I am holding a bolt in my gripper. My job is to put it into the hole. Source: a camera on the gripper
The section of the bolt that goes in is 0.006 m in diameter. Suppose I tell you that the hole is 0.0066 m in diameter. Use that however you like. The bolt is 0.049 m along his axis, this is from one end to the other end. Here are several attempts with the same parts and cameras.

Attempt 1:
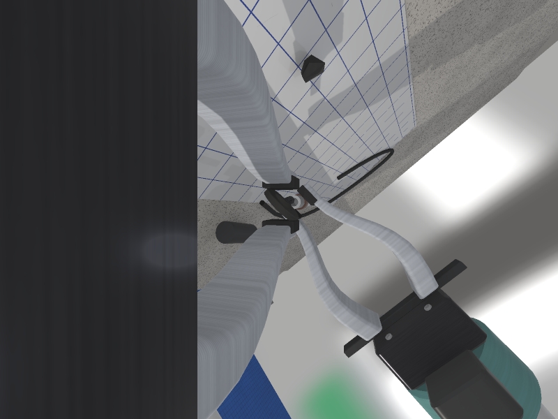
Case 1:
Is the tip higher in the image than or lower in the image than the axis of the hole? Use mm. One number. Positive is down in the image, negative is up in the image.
-1.6

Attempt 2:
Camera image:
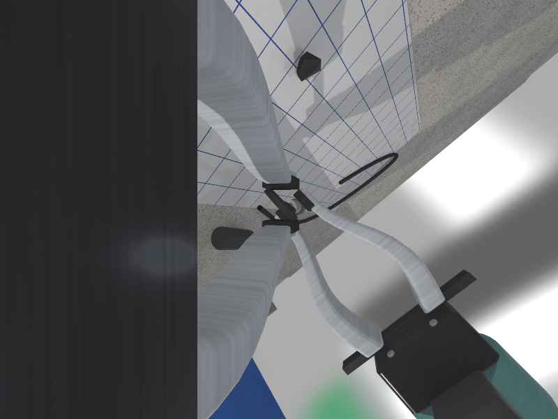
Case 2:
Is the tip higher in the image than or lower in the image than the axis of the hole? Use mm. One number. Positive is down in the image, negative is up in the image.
+2.7
